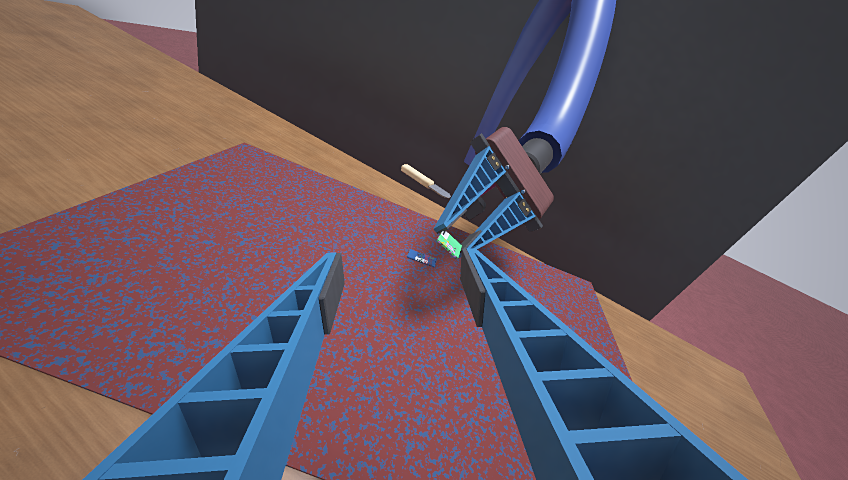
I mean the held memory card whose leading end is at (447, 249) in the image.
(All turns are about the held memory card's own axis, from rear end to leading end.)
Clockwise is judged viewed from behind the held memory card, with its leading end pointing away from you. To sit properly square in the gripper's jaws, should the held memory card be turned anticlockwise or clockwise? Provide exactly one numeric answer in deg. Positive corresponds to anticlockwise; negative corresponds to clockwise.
12

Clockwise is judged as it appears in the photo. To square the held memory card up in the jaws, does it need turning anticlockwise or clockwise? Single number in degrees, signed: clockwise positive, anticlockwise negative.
12

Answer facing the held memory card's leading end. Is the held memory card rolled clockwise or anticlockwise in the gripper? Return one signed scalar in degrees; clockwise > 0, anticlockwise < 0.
-12

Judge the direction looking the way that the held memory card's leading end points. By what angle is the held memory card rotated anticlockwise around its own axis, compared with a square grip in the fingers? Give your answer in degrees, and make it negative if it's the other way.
-12
